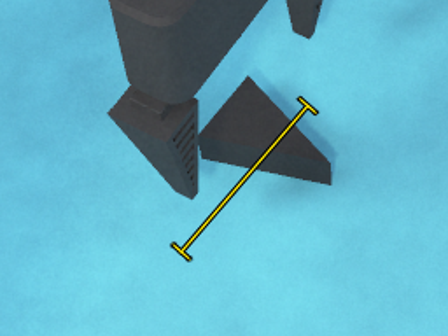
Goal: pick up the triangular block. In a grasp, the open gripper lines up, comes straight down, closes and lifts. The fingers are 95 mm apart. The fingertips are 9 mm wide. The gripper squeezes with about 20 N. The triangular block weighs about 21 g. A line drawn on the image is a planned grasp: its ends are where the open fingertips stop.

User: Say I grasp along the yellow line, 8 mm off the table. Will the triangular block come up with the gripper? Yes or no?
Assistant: Yes
